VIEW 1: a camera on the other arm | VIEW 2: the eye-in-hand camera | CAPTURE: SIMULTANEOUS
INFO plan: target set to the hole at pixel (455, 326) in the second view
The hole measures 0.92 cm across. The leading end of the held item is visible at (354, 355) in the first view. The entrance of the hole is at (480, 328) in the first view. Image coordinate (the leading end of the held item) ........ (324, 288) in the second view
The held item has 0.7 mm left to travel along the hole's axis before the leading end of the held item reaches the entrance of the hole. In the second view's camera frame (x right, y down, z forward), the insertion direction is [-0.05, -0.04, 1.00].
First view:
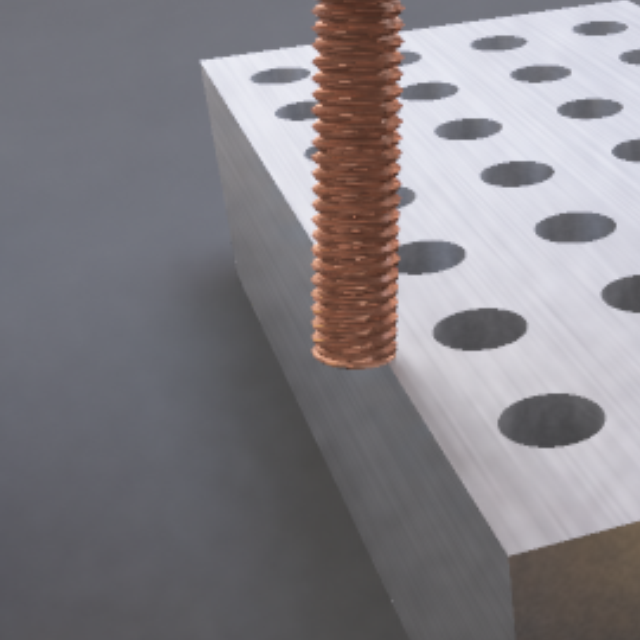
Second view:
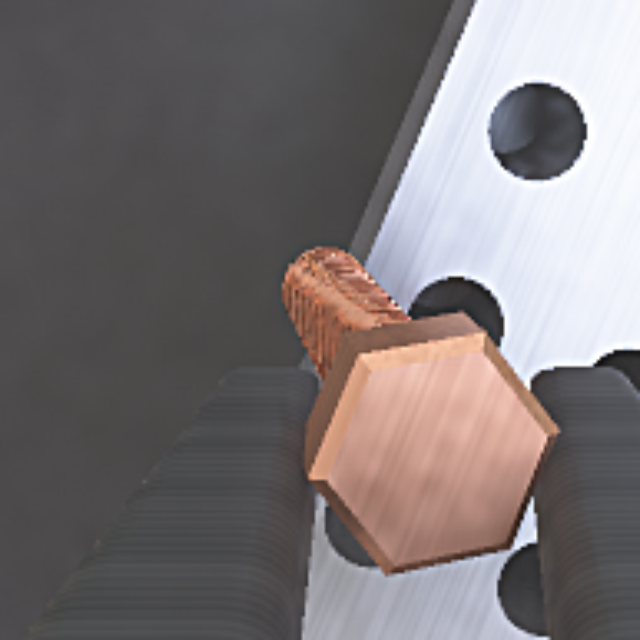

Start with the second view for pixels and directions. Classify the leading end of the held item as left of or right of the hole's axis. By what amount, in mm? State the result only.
12 mm left
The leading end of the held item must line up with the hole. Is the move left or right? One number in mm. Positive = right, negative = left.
12
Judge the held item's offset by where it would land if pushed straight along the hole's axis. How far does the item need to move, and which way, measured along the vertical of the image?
4 mm toward the bottom
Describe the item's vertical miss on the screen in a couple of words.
Too far up
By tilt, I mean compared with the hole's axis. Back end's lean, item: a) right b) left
a
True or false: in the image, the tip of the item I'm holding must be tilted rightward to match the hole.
True
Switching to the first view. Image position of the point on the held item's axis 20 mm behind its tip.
(357, 142)
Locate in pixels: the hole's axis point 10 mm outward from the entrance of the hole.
(471, 232)
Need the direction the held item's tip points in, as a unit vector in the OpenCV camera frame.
[-0.07, 0.93, 0.36]
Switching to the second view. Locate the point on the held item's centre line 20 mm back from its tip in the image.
(358, 339)
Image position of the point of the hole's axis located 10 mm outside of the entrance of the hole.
(463, 352)
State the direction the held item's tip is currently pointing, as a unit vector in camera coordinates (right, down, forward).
[-0.21, -0.04, 0.98]
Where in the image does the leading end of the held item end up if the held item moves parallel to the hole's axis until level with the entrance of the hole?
(324, 287)
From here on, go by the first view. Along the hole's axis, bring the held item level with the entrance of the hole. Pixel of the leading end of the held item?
(355, 361)
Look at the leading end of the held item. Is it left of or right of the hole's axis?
Left
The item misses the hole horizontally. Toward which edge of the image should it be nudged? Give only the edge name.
right
